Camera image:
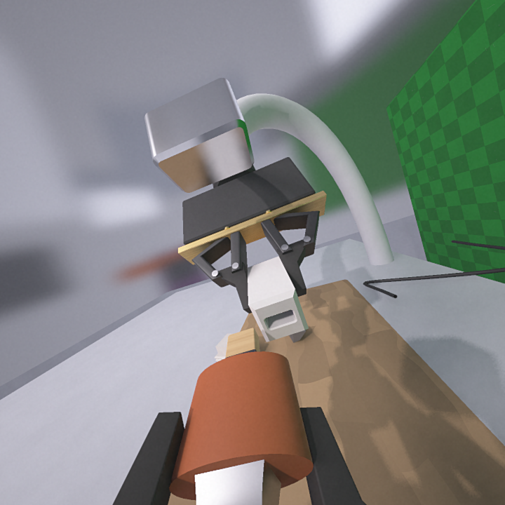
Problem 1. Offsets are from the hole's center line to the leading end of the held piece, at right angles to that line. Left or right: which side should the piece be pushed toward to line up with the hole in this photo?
right
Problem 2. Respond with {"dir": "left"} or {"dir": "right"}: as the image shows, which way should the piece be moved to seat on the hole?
{"dir": "right"}
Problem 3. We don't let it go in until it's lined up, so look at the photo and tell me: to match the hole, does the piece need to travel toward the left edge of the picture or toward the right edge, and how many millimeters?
Toward the right edge, 20 mm
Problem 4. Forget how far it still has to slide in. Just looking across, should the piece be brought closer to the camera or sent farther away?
closer
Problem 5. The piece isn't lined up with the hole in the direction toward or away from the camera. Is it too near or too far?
Too far
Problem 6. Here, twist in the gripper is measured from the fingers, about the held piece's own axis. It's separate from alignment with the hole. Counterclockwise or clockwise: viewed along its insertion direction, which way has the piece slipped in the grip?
It has slipped counterclockwise in the grip.
